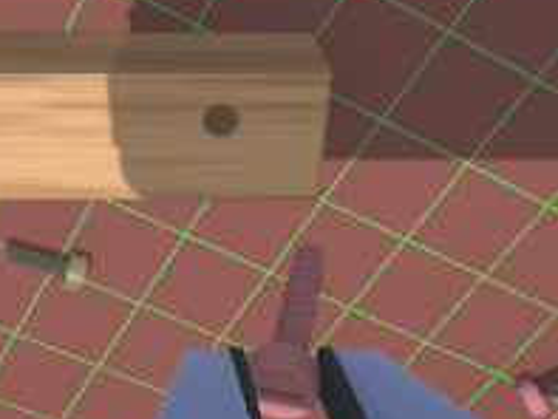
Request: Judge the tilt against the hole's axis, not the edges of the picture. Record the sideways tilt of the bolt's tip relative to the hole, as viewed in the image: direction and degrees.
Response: Right, 16.5°
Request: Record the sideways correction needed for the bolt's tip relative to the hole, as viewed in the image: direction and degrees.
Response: Left, 16.5°
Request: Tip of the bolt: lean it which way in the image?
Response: Left
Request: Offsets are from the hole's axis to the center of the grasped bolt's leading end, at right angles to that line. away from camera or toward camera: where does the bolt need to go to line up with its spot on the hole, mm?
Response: toward camera, 13 mm
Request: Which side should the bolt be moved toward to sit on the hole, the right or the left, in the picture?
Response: left
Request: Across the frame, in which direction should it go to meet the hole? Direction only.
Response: left
